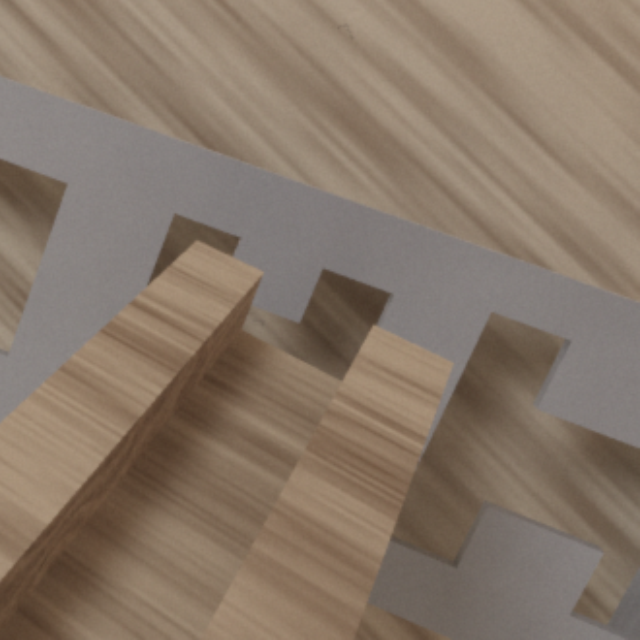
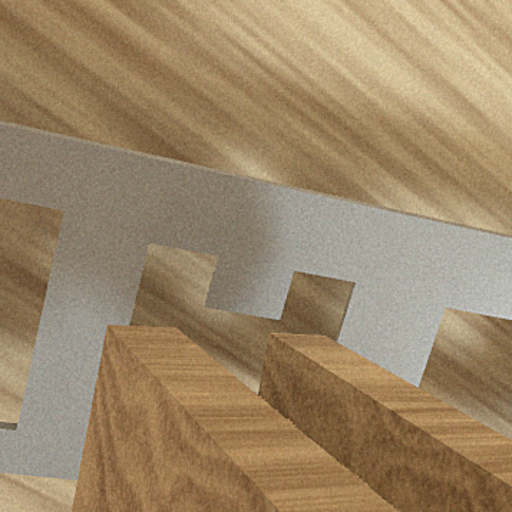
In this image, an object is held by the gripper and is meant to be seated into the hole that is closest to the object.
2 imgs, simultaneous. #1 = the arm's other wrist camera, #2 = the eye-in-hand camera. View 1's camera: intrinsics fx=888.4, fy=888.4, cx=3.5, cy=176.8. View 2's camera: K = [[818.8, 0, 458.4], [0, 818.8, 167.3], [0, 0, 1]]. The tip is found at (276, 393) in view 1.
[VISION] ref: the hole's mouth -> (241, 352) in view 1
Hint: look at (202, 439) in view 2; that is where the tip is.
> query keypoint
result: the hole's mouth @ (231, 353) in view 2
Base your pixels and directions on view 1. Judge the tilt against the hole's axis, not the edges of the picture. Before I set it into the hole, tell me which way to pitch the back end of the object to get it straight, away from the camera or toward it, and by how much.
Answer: Toward the camera by 8°

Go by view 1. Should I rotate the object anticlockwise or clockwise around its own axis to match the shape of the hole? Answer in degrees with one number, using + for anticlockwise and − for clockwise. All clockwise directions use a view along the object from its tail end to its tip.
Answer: -1

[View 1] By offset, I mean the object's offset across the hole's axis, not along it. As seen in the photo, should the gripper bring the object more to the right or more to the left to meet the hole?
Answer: It should bring it more to the left.

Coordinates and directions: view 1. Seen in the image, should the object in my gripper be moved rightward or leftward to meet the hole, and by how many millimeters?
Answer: Leftward, 5.5 mm

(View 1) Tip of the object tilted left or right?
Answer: Right

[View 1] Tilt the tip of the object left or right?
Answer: Left

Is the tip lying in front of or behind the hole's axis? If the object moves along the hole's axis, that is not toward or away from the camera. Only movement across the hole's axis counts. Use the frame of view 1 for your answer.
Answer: in front
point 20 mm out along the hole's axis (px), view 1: (243, 390)
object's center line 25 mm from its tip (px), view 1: (221, 478)
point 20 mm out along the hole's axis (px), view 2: (230, 406)
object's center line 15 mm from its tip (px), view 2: (229, 469)
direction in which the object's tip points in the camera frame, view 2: [-0.57, -0.07, 0.82]
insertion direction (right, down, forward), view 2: [-0.24, -0.30, 0.92]
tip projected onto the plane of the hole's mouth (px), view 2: (207, 366)
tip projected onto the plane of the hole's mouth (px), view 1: (268, 342)

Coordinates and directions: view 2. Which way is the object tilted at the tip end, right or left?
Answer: Left

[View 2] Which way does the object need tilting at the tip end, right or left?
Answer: Right

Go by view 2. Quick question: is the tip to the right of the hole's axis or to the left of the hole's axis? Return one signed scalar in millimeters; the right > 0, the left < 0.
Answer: -4.8

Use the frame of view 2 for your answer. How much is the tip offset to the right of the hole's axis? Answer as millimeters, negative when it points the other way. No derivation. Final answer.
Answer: -4.8
